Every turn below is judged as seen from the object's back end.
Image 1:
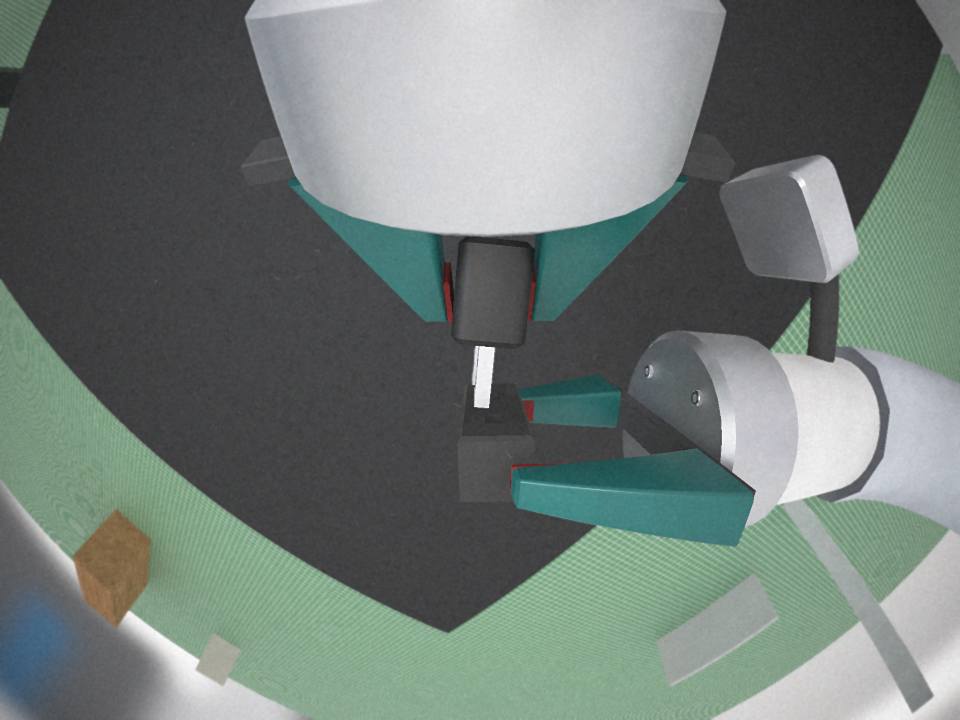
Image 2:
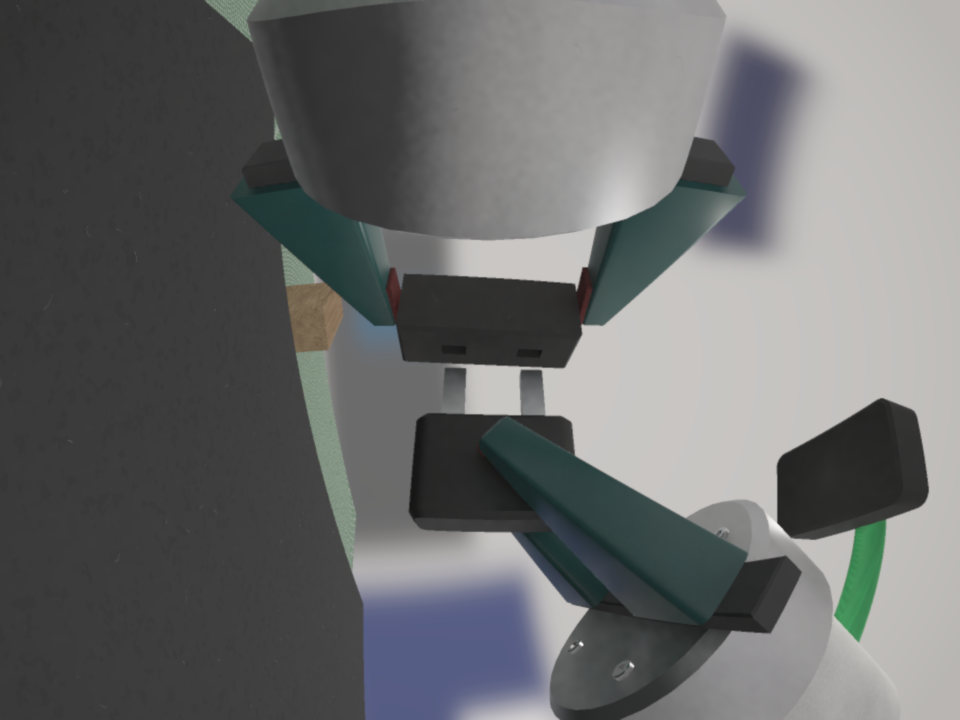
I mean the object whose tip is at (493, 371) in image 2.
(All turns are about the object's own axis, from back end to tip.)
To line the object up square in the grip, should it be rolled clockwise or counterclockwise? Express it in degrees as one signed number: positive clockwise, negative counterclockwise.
+3
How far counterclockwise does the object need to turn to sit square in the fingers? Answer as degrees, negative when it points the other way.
-3
